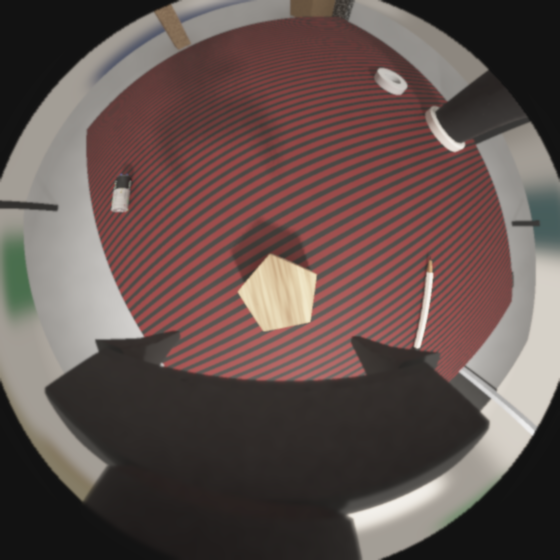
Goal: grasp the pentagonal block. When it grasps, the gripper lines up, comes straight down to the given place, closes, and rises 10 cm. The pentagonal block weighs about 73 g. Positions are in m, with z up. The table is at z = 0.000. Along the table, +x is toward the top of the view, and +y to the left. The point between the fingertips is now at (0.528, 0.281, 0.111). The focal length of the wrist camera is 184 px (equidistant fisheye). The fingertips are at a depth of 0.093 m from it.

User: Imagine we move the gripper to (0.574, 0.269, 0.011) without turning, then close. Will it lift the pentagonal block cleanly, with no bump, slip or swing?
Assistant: No.

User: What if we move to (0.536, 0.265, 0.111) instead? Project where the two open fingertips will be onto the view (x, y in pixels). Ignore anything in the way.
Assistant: (202, 324) and (378, 324)

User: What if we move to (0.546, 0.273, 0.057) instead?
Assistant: (218, 286) and (338, 287)

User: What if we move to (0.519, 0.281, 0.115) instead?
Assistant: (180, 349) and (350, 355)

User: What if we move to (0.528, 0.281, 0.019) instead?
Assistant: (224, 296) and (319, 298)

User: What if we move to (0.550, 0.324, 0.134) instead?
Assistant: (100, 303) and (268, 319)

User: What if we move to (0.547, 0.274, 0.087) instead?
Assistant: (203, 293) and (351, 295)

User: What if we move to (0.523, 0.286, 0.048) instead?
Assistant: (210, 309) and (320, 311)

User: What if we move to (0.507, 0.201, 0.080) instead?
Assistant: (310, 345) and (415, 335)
